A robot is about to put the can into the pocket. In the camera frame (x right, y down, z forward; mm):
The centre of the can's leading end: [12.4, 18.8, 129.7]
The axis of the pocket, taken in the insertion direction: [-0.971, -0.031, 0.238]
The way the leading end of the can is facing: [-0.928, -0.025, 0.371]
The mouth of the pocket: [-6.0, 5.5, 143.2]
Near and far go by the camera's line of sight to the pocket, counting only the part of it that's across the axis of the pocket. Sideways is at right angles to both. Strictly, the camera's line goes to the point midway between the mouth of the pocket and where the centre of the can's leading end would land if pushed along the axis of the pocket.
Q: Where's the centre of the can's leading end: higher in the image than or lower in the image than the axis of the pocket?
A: Lower

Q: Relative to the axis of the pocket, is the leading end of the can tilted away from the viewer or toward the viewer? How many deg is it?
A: Away, 8°

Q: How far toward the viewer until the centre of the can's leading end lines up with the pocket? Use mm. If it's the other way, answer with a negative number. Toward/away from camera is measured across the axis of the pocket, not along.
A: -7
